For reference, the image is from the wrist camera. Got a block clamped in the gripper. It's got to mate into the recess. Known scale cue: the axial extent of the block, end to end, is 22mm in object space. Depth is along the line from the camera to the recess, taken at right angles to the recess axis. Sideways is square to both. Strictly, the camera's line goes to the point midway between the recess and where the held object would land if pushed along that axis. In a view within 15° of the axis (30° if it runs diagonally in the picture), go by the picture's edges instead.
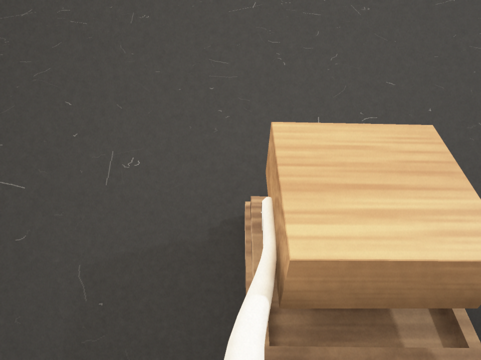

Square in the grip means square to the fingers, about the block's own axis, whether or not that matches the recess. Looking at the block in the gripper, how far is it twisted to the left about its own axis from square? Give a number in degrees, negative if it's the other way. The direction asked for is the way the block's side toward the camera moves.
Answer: -1.2

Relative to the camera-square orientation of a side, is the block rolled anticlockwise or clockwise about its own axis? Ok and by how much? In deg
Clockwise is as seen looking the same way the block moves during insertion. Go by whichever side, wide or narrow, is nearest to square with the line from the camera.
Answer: Anticlockwise, 28.4°

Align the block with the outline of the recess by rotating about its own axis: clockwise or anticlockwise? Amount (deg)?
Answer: Clockwise, 1.3°

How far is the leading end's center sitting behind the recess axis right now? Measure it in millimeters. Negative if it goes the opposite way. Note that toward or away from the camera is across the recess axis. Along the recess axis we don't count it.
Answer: +5

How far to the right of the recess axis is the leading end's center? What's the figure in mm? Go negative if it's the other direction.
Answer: -1

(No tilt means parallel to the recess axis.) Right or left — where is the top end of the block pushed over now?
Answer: It is pushed over to the right.

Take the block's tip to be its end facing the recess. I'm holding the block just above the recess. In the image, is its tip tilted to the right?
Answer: No

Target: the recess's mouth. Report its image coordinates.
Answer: (349, 264)

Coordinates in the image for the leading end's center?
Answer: (355, 230)

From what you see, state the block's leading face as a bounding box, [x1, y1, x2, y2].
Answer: [265, 172, 476, 309]

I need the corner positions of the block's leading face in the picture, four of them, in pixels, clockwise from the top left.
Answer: (265, 172), (410, 174), (476, 309), (279, 309)

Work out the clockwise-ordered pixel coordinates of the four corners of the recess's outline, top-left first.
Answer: (261, 203), (406, 204), (469, 348), (269, 346)

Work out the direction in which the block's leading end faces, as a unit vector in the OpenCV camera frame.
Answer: [-0.04, 0.72, 0.69]

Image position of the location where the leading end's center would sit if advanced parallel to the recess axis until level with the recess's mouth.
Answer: (348, 252)

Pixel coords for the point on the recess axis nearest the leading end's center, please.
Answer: (356, 242)

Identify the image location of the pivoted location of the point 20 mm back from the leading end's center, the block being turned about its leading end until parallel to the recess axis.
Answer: (370, 184)
